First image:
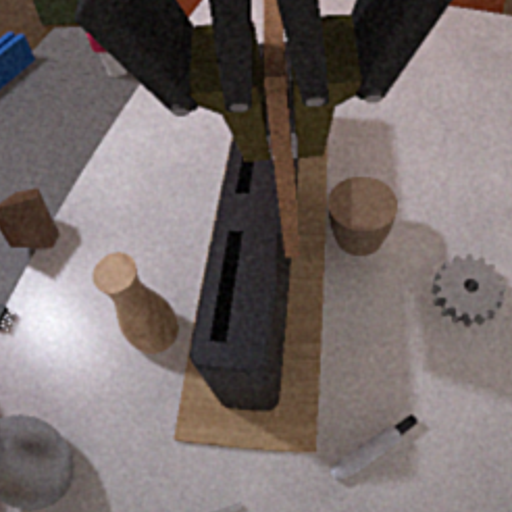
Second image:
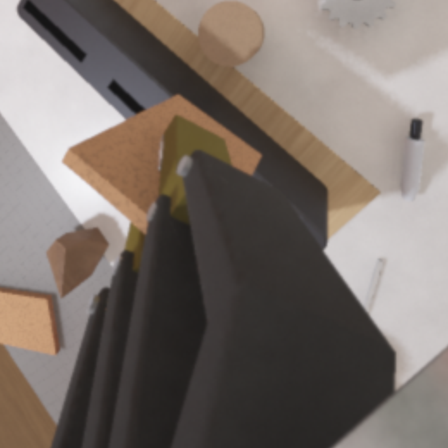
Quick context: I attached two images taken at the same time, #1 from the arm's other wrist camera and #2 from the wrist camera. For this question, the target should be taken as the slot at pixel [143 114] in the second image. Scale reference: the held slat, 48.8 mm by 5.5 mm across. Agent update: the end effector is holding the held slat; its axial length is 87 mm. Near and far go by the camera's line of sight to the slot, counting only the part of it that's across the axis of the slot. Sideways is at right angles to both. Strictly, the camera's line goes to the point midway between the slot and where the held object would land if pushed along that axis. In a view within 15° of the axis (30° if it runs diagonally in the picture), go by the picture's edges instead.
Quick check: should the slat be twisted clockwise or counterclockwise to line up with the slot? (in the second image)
clockwise
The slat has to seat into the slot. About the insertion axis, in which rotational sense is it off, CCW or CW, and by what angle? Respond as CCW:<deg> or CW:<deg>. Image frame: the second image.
CCW:6
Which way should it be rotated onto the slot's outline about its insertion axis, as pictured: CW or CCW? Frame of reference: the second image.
CW
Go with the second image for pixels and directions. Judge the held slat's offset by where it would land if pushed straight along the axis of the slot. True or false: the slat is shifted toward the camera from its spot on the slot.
True
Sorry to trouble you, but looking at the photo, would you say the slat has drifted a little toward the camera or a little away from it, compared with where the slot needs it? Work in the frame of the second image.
toward
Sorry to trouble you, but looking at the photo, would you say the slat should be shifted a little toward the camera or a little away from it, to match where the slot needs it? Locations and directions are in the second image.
away
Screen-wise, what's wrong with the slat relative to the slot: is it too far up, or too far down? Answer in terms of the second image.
It's too far down on the screen.
